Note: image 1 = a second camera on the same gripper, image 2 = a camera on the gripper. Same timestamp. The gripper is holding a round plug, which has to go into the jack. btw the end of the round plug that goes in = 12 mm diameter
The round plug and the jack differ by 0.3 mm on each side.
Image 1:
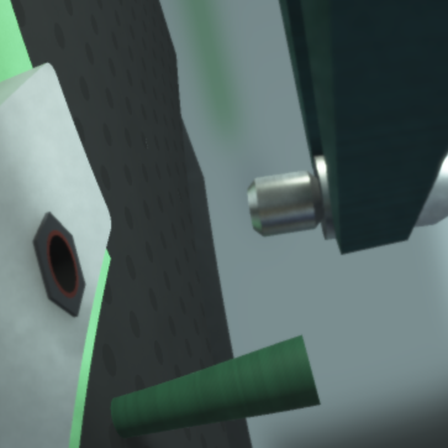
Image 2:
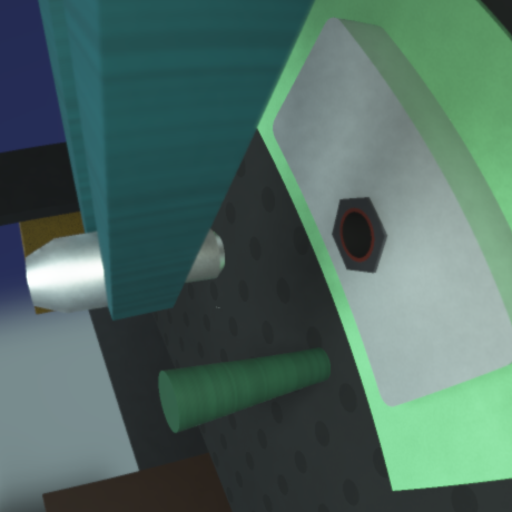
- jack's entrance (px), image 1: (63, 263)
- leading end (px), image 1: (250, 209)
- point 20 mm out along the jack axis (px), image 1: (148, 237)
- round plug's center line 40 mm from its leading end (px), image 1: (443, 182)
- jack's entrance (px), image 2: (356, 234)
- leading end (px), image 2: (218, 252)
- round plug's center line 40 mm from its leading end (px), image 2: (46, 278)
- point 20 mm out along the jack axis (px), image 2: (296, 241)
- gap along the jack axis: 0.042 m
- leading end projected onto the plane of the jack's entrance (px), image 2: (356, 234)
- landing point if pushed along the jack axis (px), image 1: (62, 263)
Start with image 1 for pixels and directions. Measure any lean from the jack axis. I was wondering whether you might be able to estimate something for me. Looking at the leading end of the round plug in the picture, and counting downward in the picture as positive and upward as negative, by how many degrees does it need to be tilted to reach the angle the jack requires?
+5.5°
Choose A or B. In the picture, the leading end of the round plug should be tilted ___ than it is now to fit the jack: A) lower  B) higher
A
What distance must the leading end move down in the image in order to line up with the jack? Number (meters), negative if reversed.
0.000
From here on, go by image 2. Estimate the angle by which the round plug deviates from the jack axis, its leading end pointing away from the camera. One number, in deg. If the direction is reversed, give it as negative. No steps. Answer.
-5.4
